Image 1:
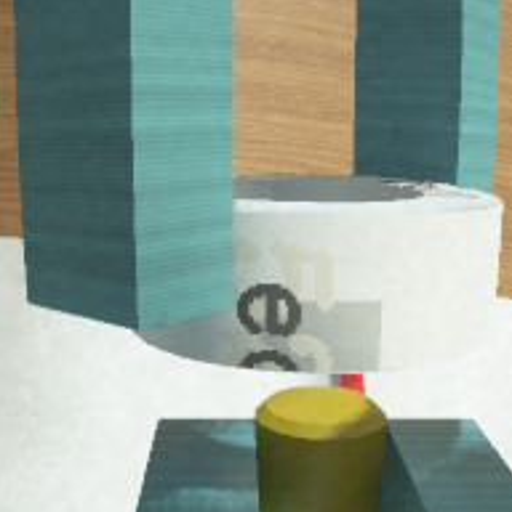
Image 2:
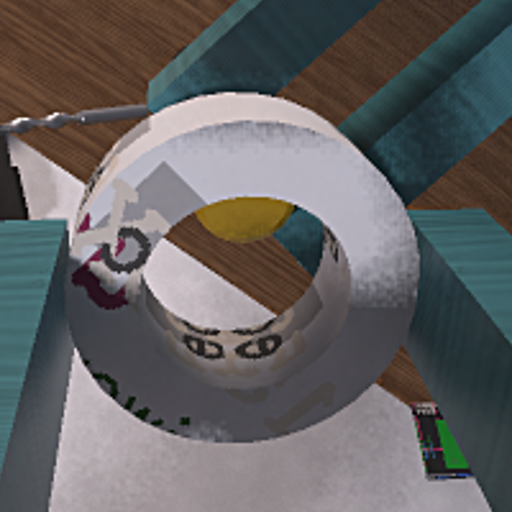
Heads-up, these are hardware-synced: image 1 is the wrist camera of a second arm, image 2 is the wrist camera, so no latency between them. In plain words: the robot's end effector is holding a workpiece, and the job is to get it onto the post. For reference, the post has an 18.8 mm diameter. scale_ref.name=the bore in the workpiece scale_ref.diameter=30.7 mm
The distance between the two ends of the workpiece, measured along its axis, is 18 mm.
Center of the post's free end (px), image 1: (321, 403)
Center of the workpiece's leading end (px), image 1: (311, 316)
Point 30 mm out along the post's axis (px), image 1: (328, 189)
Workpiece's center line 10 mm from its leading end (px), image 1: (312, 247)
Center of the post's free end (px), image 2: (245, 196)
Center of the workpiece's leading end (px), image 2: (232, 247)
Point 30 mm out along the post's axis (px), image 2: (270, 268)
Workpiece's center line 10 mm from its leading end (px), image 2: (239, 273)
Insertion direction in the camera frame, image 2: [-0.02, -0.41, 0.91]
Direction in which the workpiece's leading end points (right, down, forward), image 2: [-0.04, -0.41, 0.91]
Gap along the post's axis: 11.2 mm
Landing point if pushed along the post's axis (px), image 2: (226, 222)
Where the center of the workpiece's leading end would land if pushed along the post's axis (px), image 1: (308, 389)

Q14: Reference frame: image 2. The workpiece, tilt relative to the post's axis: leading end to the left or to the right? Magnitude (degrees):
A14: 1° left

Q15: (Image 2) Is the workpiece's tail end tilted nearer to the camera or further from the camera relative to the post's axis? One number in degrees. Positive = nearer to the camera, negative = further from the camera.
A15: 0

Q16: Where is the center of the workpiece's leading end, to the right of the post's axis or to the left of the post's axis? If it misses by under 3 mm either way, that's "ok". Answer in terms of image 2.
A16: Left

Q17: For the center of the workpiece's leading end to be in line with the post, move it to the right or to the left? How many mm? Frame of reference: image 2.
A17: 4.6 mm right

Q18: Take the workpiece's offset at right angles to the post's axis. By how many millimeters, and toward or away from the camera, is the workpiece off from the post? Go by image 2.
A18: 3.7 mm away from the camera.

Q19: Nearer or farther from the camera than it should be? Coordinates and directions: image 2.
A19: farther
